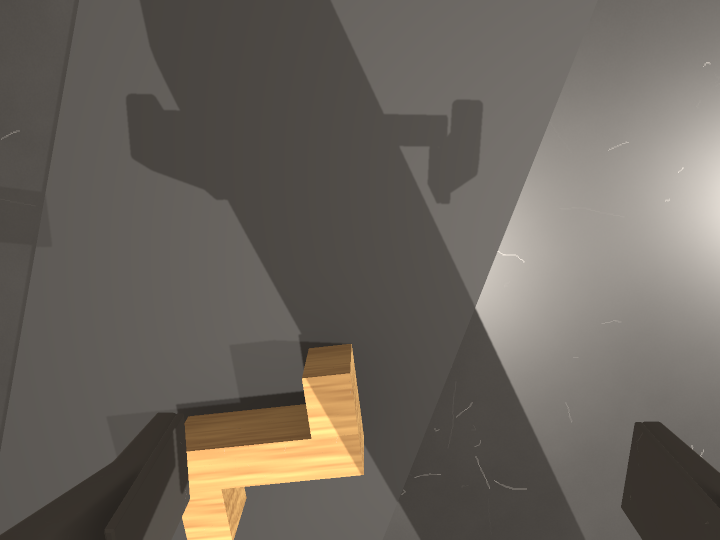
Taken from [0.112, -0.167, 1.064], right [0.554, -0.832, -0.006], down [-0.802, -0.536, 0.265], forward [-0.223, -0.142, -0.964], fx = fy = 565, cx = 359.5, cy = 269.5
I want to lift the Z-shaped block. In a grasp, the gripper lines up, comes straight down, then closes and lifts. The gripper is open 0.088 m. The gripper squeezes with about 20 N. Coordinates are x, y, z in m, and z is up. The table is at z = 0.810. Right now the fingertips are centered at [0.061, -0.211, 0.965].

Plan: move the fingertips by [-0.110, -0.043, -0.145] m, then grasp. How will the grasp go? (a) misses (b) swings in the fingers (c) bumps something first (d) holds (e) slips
c

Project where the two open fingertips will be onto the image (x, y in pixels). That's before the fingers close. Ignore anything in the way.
[242, 490] and [417, 493]

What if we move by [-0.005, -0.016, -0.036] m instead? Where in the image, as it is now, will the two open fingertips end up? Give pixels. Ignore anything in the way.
[272, 421] and [600, 427]

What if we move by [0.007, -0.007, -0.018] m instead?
[253, 406] and [636, 413]

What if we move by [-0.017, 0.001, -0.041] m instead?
[198, 413] and [516, 419]

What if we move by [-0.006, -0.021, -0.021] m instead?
[275, 466] and [635, 472]

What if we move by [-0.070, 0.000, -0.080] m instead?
[161, 467] and [402, 471]

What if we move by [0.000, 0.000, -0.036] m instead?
[228, 376] and [565, 382]
